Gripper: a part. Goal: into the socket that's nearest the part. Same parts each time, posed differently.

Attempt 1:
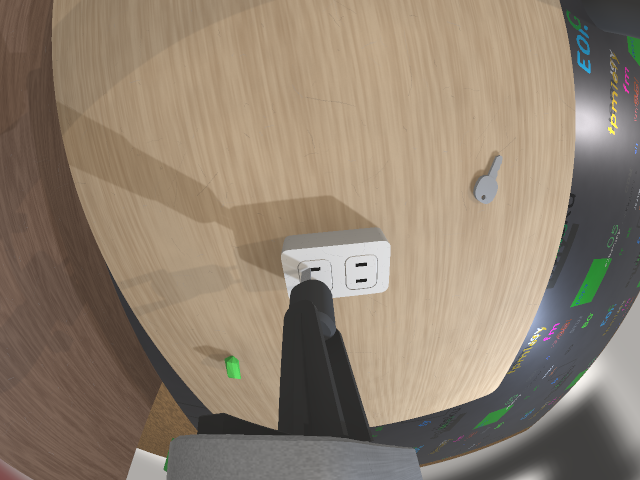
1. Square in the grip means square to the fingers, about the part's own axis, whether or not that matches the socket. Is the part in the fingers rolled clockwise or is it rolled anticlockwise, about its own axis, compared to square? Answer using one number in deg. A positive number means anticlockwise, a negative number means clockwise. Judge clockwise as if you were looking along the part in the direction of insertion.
0

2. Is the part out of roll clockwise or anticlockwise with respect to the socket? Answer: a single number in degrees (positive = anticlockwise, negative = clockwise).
24

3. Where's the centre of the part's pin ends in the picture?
[311, 277]

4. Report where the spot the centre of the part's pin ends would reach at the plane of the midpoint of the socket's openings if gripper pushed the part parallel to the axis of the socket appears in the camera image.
[311, 276]

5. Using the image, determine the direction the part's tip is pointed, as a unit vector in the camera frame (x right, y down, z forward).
[-0.02, -0.44, 0.90]

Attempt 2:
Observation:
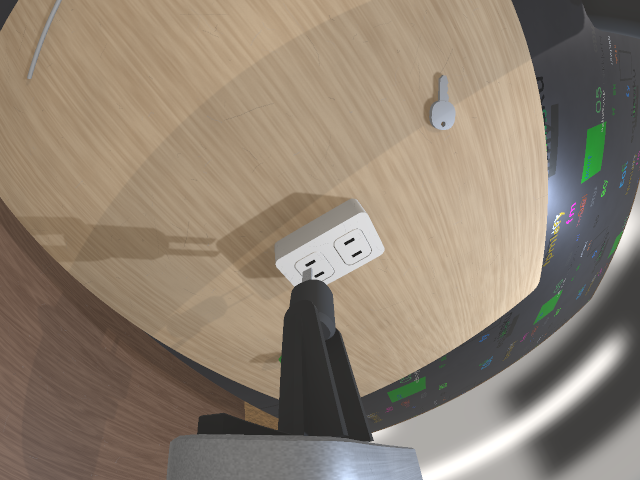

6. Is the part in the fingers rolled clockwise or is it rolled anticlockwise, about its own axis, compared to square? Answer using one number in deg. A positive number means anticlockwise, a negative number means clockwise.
1

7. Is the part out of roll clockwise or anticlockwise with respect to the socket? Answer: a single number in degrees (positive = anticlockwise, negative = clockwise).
0

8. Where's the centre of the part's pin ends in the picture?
[312, 277]

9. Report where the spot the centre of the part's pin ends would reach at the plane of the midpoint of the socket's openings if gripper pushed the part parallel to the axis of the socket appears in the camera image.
[309, 266]

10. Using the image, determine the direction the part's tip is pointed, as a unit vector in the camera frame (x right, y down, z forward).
[0.00, -0.45, 0.89]

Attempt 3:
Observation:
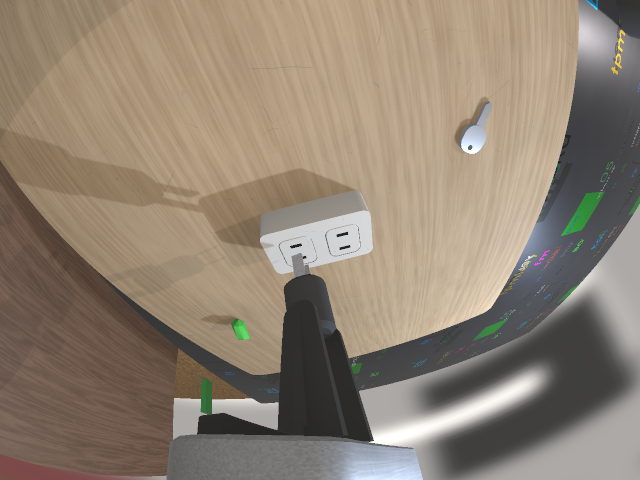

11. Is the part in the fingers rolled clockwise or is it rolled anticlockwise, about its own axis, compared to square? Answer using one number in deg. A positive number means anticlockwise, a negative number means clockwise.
-10

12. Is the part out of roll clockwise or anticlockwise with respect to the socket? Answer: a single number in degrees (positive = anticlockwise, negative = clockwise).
6

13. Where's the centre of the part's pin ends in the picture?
[300, 260]

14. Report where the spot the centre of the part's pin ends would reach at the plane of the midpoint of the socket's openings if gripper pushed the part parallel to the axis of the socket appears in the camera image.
[298, 247]

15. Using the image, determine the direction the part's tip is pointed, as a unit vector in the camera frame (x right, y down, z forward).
[-0.18, -0.73, 0.66]

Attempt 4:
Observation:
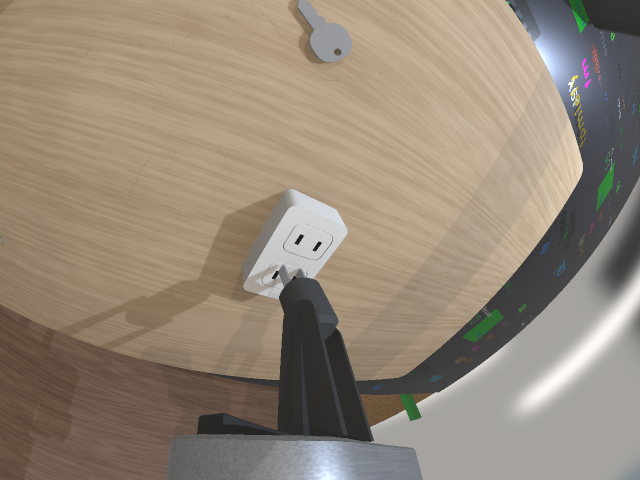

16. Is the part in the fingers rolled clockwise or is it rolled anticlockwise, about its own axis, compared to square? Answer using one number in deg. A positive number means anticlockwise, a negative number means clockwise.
29

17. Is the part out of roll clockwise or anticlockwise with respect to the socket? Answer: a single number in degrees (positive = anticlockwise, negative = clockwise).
0

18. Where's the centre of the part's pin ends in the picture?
[290, 270]

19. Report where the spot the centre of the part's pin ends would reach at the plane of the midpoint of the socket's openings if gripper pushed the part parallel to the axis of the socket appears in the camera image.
[289, 268]

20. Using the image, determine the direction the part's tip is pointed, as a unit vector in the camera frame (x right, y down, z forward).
[-0.35, -0.57, 0.74]

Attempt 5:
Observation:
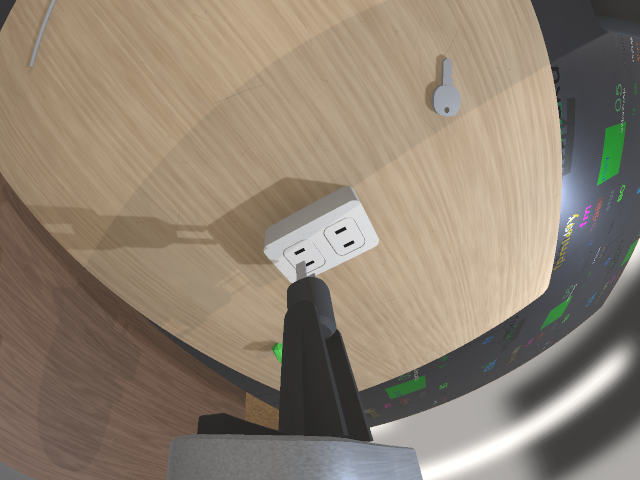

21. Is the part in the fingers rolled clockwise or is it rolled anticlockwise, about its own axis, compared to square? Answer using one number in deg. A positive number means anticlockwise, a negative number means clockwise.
0

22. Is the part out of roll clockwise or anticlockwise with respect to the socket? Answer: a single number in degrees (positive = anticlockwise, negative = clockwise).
0

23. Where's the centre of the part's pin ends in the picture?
[305, 269]

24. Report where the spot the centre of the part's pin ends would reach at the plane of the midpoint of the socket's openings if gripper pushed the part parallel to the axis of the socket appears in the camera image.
[304, 257]

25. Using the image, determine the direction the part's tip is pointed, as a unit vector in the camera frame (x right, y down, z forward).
[-0.10, -0.58, 0.80]

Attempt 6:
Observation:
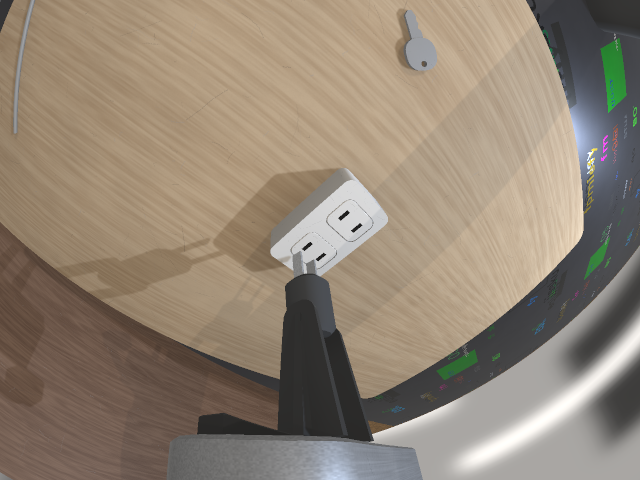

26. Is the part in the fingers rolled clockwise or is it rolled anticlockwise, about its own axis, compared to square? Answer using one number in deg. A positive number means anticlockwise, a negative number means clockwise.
10

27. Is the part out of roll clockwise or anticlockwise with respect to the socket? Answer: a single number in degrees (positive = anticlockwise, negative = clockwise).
-3

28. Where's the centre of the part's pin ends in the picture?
[303, 257]

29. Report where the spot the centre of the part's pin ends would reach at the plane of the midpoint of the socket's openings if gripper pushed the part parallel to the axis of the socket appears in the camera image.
[302, 249]

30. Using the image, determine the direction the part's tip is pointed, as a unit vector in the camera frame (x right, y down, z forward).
[-0.12, -0.78, 0.62]

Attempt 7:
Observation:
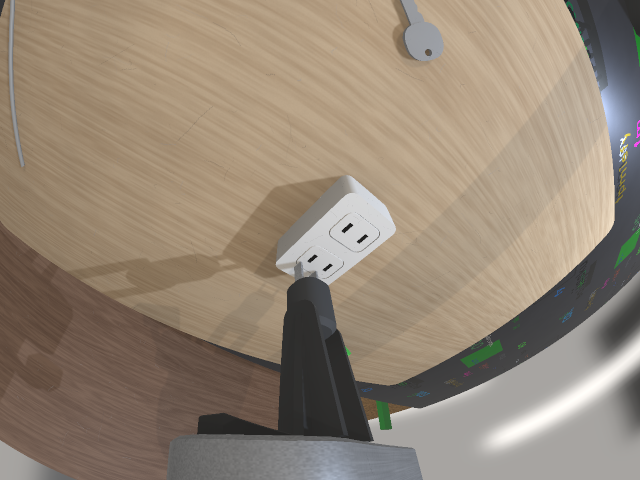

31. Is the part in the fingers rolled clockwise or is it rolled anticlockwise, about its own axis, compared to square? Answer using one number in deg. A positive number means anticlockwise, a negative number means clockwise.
18

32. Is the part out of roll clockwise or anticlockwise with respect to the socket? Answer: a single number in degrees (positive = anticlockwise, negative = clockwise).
-3

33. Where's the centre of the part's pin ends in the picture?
[305, 269]

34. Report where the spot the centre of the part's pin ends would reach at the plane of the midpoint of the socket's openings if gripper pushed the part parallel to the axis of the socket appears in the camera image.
[305, 268]

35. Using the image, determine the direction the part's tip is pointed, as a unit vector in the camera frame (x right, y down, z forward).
[-0.10, -0.58, 0.80]

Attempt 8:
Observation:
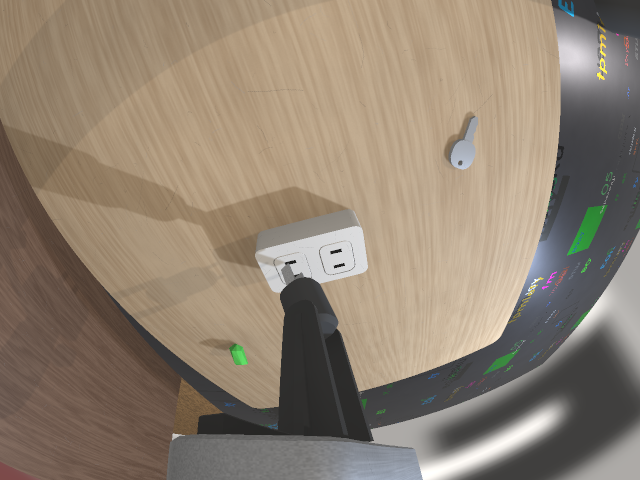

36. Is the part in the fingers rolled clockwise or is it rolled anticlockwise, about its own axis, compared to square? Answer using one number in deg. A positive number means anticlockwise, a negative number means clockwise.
11

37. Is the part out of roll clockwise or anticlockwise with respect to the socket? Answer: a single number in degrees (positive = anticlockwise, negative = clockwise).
26

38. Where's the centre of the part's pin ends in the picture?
[291, 271]

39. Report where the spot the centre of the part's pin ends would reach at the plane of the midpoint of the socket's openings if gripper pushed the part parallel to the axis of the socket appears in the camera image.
[291, 263]

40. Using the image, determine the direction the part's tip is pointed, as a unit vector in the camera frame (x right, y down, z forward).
[-0.33, -0.55, 0.77]
